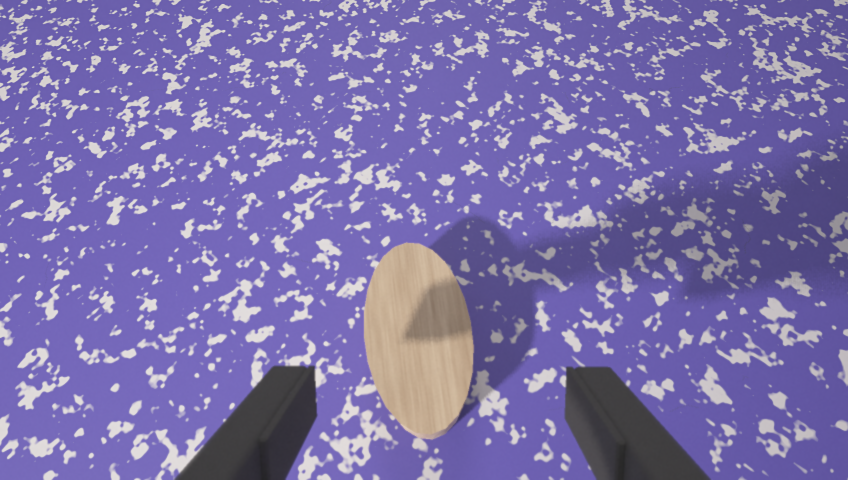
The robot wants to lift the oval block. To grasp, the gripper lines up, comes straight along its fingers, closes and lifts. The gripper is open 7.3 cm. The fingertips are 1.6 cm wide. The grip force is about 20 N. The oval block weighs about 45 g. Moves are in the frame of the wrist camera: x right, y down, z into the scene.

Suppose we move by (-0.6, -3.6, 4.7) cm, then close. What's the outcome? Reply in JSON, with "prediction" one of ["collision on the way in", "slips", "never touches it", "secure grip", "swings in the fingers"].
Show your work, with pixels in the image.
Open fingertips: (330, 262) and (513, 261)
Their height above the table: 4.0 cm
Way in: clear.
Between the pads: nothing. They close 0.8 cm short of it.
Answer: {"prediction": "never touches it"}
